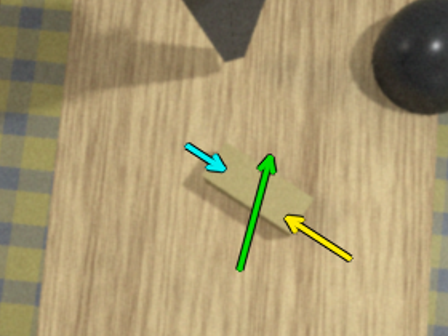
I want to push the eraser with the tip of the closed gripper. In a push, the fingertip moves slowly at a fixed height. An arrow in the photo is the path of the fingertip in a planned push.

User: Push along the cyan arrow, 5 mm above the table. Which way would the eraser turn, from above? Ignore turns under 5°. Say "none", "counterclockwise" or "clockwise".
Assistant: none
